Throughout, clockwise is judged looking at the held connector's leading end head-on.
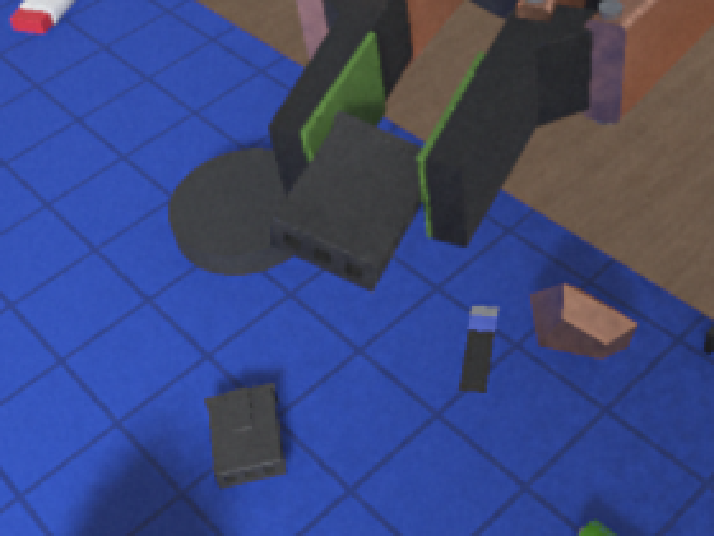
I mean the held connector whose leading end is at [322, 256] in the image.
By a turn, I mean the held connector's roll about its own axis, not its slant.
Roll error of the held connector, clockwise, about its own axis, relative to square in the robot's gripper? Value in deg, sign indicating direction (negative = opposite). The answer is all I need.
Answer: +16.9
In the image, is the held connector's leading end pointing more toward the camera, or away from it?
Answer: toward
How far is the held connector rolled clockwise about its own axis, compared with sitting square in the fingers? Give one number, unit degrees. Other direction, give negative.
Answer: +16.9
